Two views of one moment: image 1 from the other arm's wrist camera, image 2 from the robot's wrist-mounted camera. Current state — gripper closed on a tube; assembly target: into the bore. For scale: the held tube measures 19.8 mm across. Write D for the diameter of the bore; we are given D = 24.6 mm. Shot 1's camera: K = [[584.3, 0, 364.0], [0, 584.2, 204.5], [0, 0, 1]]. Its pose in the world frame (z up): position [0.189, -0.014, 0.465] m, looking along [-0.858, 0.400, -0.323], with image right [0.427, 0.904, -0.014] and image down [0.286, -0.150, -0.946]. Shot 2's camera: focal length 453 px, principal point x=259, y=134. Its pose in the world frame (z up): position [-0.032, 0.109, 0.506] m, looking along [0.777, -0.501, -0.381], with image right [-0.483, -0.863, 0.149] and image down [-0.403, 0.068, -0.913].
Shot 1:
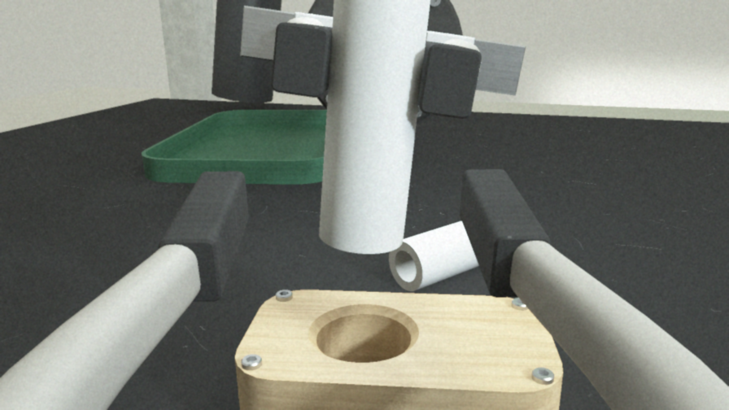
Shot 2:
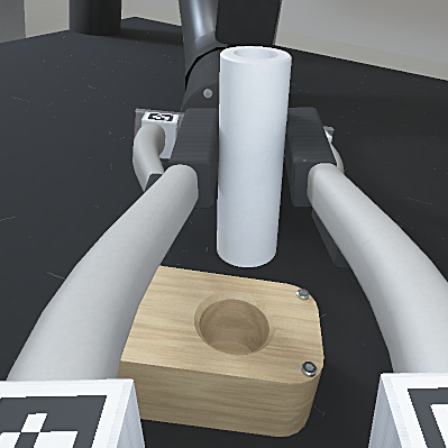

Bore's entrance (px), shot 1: x=363, y=330
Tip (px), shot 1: x=361, y=236
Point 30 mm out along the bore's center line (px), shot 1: x=361, y=222
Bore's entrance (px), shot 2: x=235, y=320
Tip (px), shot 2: x=246, y=247
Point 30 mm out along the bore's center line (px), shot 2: x=247, y=250
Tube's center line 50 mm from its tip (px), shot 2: x=253, y=105
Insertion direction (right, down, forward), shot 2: [-0.15, 0.91, 0.38]
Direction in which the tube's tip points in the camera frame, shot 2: [-0.05, 0.92, 0.39]
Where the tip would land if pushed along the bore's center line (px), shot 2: x=235, y=311
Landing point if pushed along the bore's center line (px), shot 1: x=362, y=339

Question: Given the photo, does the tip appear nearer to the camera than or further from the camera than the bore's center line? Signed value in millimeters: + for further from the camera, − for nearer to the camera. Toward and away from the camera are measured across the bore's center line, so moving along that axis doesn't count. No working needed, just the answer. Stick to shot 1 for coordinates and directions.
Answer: -4.1

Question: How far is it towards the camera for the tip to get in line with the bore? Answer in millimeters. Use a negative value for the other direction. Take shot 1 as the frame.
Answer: -4.1

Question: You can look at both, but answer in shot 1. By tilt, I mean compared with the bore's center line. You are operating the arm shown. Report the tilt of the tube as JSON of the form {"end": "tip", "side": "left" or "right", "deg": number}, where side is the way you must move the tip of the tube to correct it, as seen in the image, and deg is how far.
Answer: {"end": "tip", "side": "right", "deg": 5.6}

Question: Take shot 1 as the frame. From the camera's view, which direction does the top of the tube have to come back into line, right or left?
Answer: Left
